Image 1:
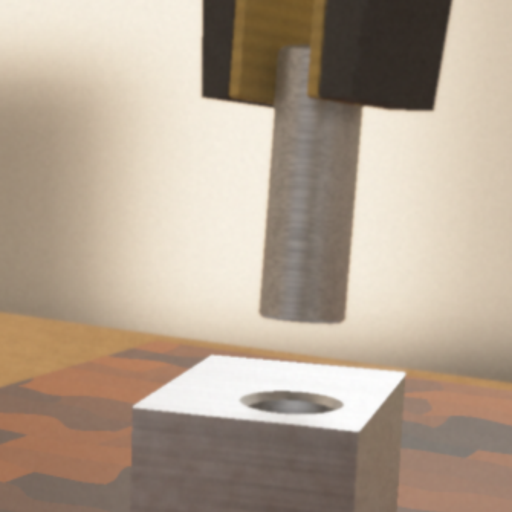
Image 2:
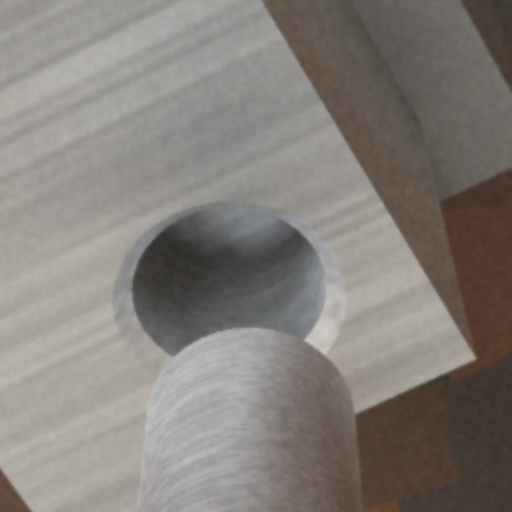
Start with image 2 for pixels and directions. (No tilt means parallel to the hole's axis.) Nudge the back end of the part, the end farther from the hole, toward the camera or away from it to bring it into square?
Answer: Away from it

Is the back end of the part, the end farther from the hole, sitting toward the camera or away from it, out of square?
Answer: Toward the camera

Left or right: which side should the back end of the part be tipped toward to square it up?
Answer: Right

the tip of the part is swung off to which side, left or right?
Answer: right

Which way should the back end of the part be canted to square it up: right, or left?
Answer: It should be canted right.

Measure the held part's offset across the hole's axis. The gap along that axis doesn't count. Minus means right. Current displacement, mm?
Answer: -1.1 mm

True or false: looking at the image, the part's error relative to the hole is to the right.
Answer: True

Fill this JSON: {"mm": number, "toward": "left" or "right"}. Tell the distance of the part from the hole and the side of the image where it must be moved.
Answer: {"mm": 1.1, "toward": "left"}
